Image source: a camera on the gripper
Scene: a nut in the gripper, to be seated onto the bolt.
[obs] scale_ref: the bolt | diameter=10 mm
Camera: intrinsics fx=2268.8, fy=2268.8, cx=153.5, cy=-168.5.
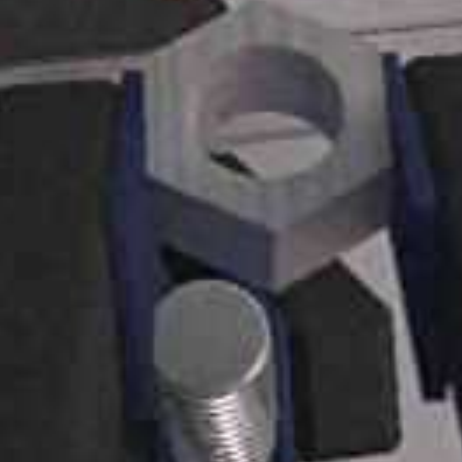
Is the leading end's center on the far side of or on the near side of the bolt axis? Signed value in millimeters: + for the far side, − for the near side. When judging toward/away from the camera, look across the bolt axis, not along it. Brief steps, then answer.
Leading end at [266, 176], bolt at [206, 335]
Gap along the axis ≈ 21.8 mm
Pushed straight on, it lands at [276, 315]
Its miss has a component of 12.6 px to the far side
Scale that way ≈ 12.01 px/mm
Offset = 12.6 / 12.01 = 1.0 mm
Answer: 1.0
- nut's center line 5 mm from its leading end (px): [266, 137]
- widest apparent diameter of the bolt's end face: 125 px
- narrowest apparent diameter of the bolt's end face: 115 px
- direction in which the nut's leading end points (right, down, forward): [0.04, 0.64, 0.77]
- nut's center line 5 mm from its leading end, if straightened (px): [263, 139]
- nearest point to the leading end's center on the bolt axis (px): [187, 197]
